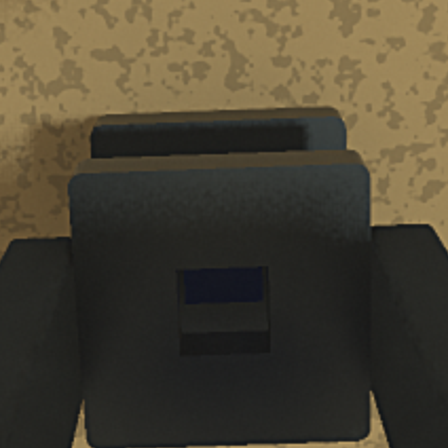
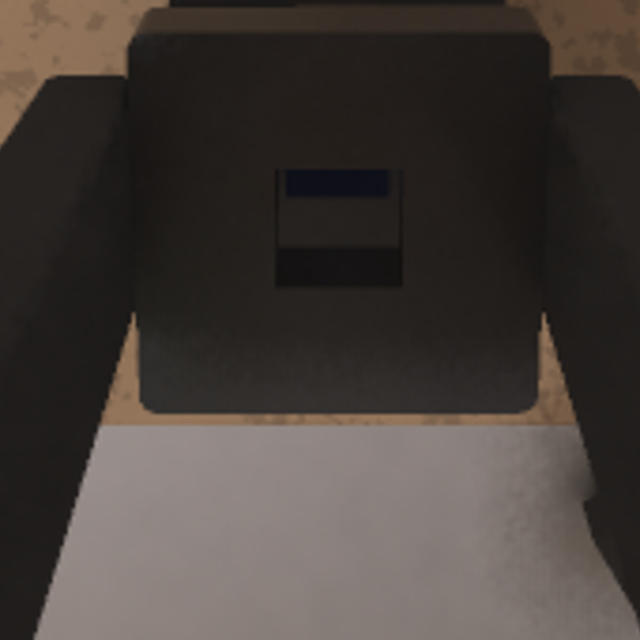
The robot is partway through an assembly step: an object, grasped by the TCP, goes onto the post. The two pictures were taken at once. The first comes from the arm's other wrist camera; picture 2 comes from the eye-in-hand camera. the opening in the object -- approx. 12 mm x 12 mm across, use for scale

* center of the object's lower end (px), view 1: (223, 290)
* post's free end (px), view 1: (222, 265)
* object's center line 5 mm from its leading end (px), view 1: (223, 302)
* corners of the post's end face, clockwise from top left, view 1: (181, 229), (261, 226), (263, 301), (185, 304)
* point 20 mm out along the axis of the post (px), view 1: (224, 311)
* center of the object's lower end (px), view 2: (338, 190)
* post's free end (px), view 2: (337, 149)
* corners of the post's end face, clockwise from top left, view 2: (284, 99), (391, 99), (390, 198), (285, 198)
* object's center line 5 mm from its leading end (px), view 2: (338, 212)
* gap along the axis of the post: 11.1 mm
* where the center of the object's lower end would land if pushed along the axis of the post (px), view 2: (338, 148)
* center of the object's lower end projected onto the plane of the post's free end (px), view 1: (222, 266)
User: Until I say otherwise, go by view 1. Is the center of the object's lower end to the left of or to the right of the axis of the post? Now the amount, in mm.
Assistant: 0.1 mm left
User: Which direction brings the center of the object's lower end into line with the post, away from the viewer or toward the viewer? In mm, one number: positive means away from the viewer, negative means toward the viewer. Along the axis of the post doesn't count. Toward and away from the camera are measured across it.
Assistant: -0.1
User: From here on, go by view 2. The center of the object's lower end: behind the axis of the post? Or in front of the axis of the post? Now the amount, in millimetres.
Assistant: 0.1 mm in front
